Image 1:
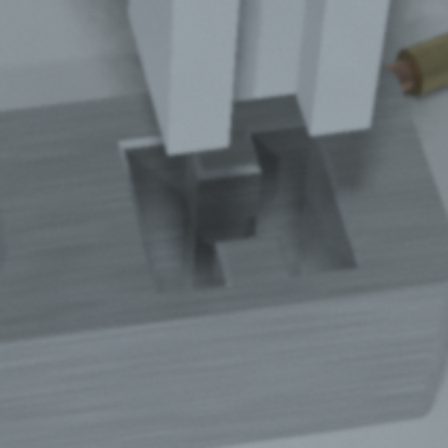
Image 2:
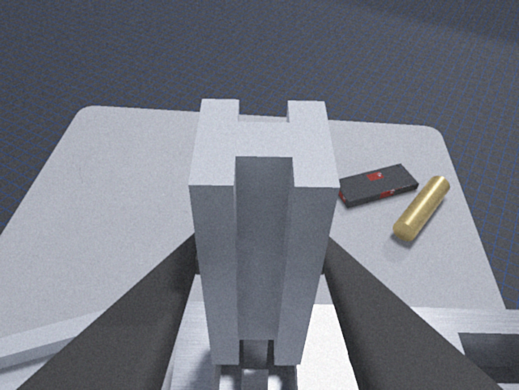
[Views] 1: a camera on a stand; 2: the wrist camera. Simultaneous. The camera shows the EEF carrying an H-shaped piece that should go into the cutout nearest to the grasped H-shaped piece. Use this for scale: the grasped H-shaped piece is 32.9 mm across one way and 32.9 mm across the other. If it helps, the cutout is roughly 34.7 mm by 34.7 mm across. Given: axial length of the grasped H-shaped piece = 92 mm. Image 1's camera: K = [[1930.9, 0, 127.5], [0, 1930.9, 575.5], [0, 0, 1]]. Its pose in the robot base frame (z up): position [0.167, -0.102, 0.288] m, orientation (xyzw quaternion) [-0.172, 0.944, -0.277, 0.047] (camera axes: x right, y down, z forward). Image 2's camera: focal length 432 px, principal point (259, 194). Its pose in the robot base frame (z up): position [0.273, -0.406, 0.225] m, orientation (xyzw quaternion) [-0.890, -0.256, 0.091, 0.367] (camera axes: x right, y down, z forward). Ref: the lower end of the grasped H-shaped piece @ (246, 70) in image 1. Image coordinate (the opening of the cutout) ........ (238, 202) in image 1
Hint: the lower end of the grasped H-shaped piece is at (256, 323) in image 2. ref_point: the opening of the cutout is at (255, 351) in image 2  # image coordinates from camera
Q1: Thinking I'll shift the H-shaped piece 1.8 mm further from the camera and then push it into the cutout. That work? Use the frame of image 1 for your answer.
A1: Not yet. That move goes the wrong way. Move the H-shaped piece 1.8 mm nearer to the camera. Then guide it straight in.
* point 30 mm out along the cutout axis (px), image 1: (248, 72)
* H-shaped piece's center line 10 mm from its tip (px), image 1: (250, 22)
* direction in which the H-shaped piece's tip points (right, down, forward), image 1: [-0.01, 0.54, 0.84]
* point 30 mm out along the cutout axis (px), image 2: (257, 317)
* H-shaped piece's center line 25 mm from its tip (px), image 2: (258, 289)
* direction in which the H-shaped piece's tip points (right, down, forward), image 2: [-0.02, 0.70, 0.72]
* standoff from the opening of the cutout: 28.9 mm
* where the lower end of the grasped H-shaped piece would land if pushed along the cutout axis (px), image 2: (255, 355)
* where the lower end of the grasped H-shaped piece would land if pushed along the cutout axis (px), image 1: (236, 195)
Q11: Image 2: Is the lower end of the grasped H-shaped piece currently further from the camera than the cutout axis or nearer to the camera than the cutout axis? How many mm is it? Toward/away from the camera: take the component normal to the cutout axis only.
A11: 1.9 mm nearer
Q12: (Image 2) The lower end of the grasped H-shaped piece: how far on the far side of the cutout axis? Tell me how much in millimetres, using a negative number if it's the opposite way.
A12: -1.9
